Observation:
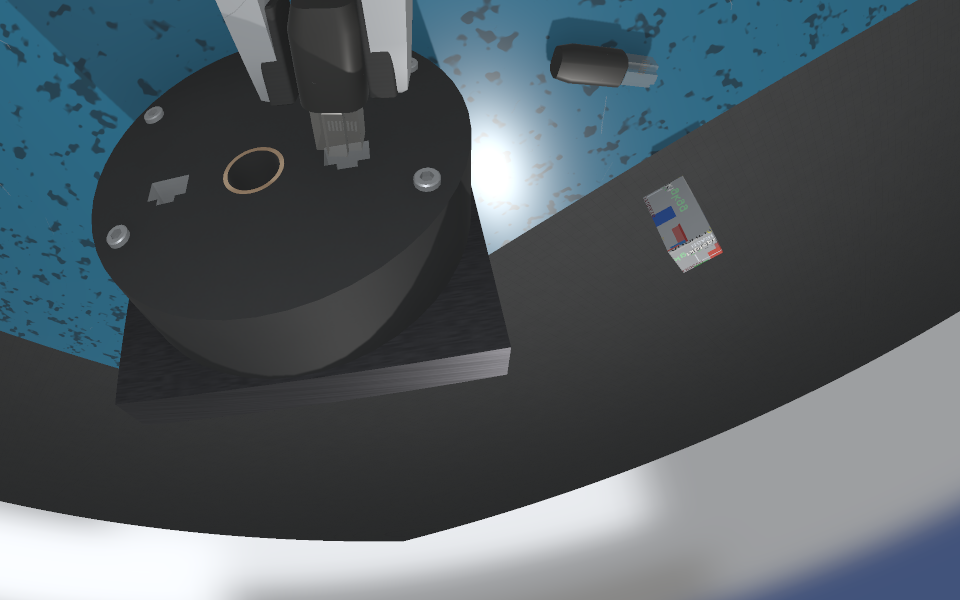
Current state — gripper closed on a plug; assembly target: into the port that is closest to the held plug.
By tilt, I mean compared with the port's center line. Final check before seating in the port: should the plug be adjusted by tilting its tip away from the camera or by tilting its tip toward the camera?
It should be adjusted by tilting its tip 5° toward the camera.
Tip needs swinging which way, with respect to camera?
Toward the camera.
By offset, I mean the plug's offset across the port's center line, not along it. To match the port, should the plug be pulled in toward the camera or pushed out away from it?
Pushed out
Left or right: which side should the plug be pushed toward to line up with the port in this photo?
right
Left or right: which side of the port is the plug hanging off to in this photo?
left
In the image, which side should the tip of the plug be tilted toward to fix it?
Right
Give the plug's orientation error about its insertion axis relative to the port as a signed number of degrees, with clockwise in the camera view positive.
10°
